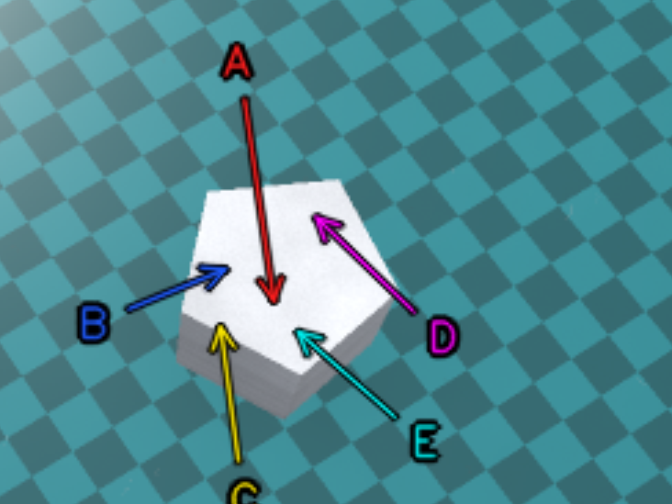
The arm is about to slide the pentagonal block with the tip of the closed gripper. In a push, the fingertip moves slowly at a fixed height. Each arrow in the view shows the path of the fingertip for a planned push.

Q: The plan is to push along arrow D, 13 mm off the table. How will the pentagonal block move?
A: It slides, and turns counterclockwise by about 40° (seen from above).
